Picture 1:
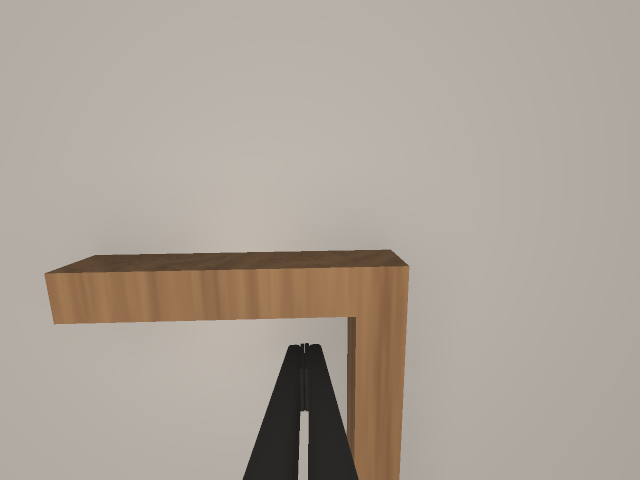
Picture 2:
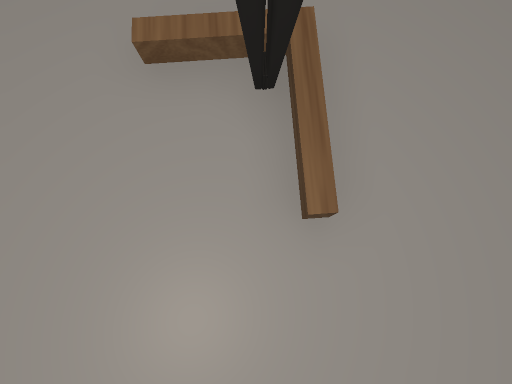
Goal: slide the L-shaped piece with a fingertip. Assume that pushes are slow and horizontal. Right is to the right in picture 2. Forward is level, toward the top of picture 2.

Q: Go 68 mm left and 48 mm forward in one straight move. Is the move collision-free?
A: No
